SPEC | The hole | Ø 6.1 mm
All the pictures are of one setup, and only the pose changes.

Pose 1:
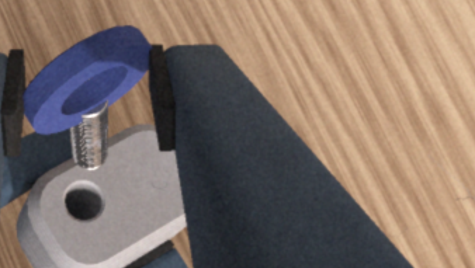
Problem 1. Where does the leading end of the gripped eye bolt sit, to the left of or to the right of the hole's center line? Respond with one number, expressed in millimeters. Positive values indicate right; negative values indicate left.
-3.4
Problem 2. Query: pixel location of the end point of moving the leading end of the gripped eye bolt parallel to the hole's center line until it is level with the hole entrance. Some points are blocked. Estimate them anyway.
(63, 196)

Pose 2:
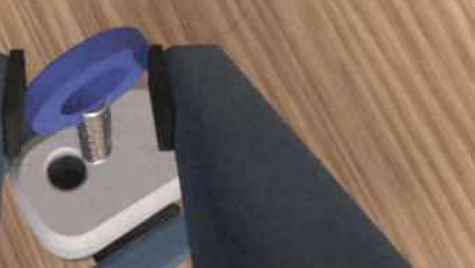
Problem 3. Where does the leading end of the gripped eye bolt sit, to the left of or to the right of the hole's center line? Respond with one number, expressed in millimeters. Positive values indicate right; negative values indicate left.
4.4
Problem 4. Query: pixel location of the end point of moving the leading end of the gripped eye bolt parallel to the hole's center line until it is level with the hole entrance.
(95, 167)

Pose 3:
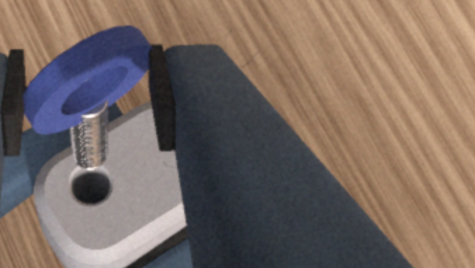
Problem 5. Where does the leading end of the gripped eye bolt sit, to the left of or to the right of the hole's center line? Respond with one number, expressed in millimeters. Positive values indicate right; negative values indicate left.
0.0
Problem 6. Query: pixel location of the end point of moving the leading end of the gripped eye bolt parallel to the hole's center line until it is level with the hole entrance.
(90, 184)

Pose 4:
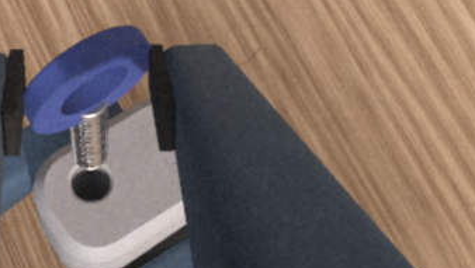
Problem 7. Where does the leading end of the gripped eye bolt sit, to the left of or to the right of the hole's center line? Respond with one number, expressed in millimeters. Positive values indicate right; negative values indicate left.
0.0
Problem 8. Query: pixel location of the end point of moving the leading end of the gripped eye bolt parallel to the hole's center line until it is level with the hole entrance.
(90, 181)

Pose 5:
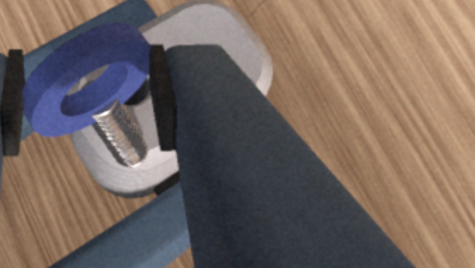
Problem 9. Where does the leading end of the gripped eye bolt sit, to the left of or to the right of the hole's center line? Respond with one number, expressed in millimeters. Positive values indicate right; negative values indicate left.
1.0
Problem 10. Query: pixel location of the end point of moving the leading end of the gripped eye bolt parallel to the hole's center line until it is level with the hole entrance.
(130, 152)

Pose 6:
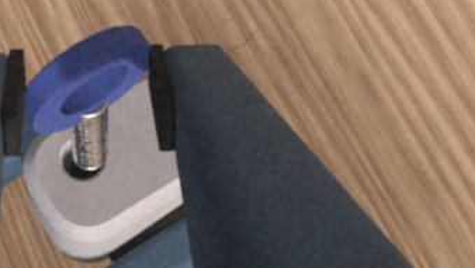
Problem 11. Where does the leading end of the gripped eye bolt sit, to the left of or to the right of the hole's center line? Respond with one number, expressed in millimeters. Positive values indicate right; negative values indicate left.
1.1
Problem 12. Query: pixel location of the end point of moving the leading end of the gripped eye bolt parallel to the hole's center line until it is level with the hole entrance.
(90, 170)
